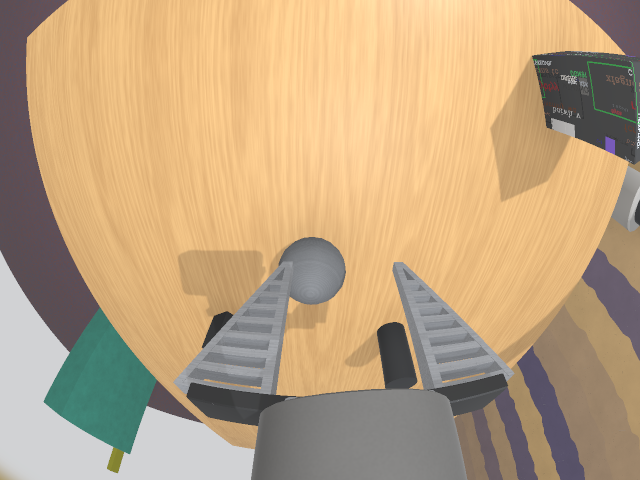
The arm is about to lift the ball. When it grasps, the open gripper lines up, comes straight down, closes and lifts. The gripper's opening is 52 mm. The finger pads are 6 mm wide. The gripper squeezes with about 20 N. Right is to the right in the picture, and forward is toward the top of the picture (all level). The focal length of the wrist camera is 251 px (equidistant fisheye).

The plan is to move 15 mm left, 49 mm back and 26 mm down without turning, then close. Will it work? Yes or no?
No

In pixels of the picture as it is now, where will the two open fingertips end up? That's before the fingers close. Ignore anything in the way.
(280, 296) and (352, 297)

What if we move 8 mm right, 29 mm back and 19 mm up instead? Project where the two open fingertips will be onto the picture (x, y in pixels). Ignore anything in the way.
(308, 330) and (403, 328)

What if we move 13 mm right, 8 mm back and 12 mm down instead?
(318, 263) and (407, 263)

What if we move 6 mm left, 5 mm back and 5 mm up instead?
(281, 279) and (382, 280)

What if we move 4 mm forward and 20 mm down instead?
(296, 238) and (386, 239)

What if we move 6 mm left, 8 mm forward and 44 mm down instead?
(290, 213) and (370, 214)

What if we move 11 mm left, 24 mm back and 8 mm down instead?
(279, 287) and (366, 288)

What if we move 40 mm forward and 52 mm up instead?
(262, 270) and (455, 269)
